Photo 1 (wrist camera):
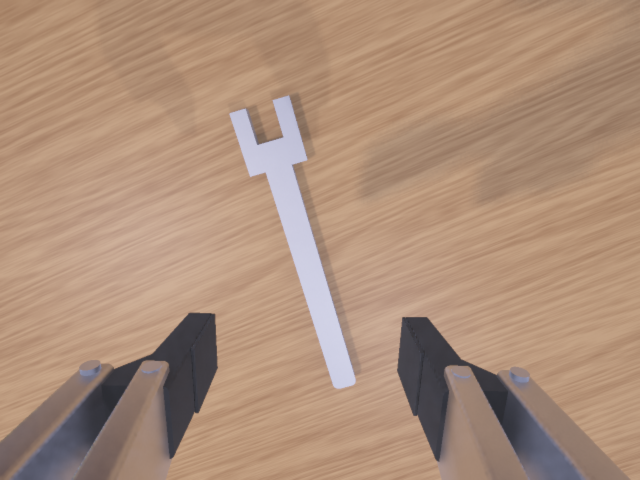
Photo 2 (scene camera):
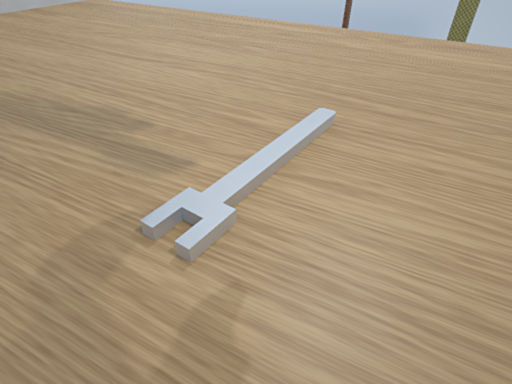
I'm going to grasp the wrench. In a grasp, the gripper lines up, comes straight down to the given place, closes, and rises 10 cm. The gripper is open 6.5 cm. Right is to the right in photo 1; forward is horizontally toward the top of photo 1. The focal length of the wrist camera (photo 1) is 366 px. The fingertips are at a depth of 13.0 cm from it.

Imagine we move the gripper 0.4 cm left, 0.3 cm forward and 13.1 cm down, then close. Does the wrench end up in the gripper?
Yes

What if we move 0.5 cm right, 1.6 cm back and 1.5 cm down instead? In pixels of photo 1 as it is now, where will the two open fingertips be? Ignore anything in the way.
(242, 356) and (401, 359)

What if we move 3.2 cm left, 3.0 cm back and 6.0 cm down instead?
(188, 332) and (310, 334)

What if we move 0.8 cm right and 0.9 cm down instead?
(243, 328) and (415, 332)

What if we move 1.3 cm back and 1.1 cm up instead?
(211, 393) and (404, 396)

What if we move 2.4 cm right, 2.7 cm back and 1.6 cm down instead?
(289, 378) and (444, 381)

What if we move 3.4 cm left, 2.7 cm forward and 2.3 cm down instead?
(138, 250) and (303, 254)
